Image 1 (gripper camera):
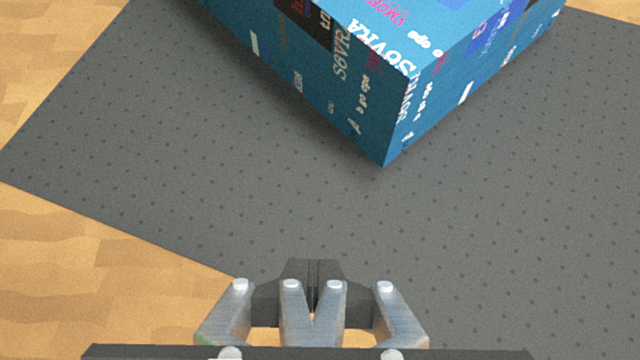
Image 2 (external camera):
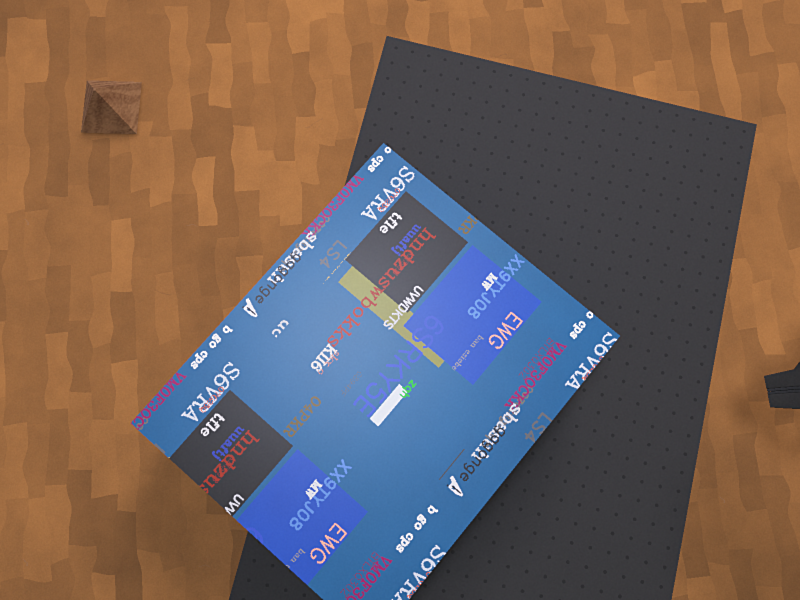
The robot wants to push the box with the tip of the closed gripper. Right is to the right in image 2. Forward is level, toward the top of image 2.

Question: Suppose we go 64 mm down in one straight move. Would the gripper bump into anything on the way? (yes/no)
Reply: no
